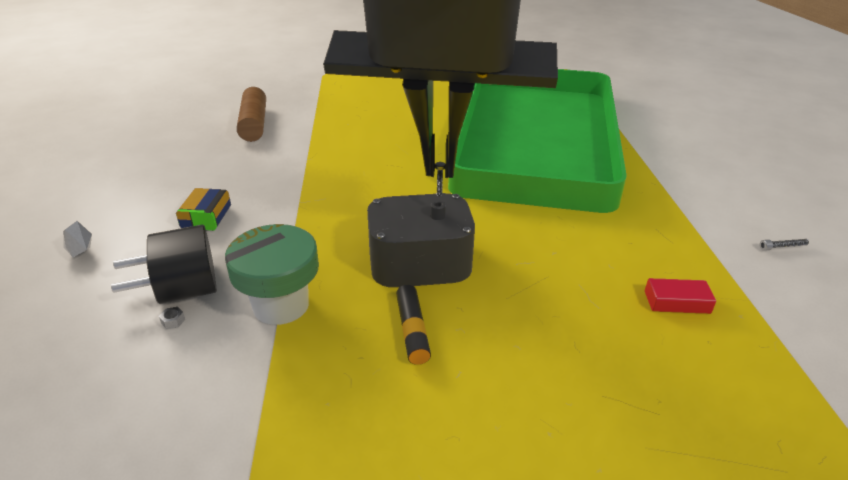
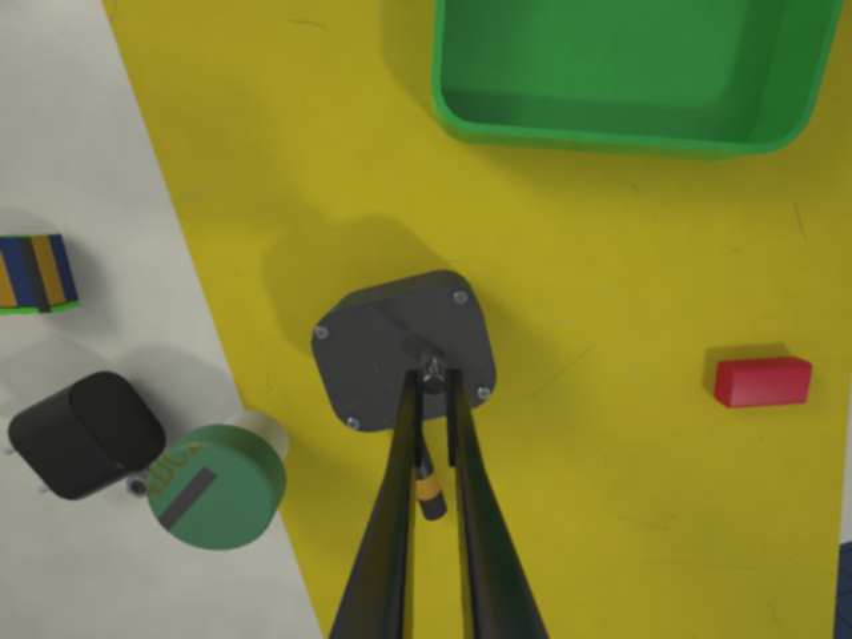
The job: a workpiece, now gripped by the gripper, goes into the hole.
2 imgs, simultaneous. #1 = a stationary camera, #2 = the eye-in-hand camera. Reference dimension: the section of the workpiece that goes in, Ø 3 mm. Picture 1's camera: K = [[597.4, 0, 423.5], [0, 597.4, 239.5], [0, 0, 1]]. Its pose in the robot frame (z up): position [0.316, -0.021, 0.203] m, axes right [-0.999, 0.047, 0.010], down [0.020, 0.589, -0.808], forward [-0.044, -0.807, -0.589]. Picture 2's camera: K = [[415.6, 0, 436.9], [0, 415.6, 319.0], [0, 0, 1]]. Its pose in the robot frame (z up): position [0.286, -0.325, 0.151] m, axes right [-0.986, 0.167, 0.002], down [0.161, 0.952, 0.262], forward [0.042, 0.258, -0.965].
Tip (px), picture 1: (439, 195)
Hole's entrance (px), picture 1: (438, 203)
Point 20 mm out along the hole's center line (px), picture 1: (439, 169)
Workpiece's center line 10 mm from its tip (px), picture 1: (439, 177)
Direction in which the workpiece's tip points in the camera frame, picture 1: [-0.01, 0.84, 0.55]
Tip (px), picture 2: (434, 362)
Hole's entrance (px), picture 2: (433, 367)
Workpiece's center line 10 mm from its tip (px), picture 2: (434, 375)
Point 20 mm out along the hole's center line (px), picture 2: (433, 397)
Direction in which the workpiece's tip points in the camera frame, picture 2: [0.00, -0.21, 0.98]
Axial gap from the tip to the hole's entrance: 3.7 mm
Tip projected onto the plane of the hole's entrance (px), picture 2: (434, 358)
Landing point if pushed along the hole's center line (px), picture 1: (439, 201)
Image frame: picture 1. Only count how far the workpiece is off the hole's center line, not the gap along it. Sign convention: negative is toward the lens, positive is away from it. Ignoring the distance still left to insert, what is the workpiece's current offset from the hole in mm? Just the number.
2.8
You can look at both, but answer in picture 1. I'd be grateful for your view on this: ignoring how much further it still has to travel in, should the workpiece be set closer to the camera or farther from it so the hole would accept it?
closer
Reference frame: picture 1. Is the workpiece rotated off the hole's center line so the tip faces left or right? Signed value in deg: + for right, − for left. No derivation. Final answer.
0
